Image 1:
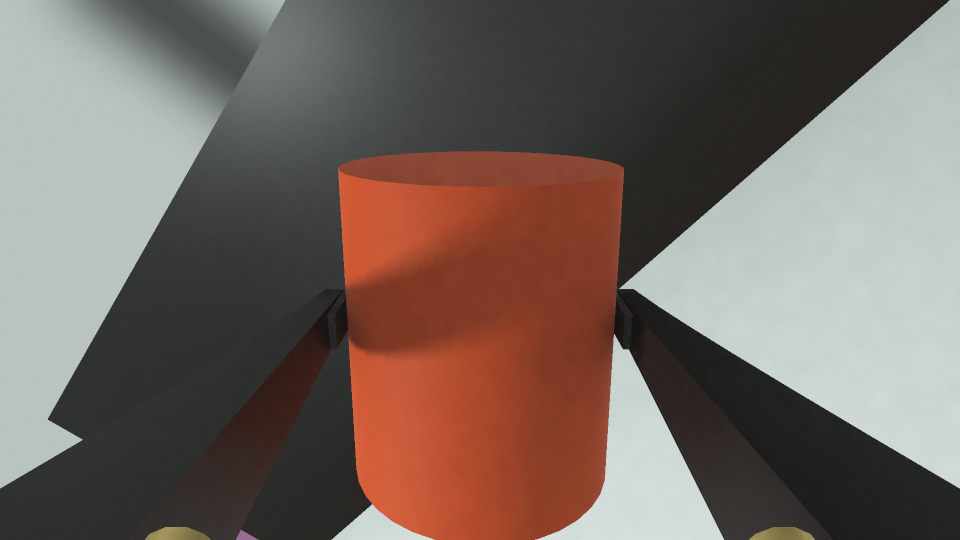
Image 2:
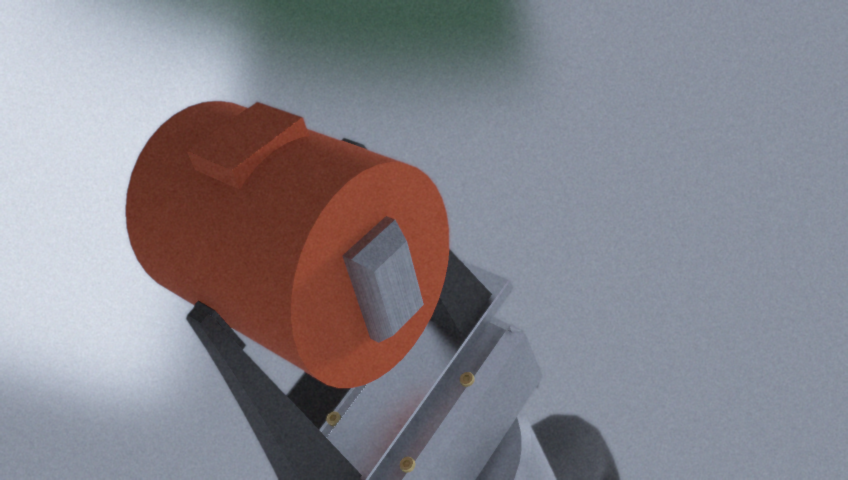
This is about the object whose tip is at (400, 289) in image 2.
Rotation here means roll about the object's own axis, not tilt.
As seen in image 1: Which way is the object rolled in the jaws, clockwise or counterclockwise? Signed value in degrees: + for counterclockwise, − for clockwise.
12
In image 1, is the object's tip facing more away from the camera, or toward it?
Away
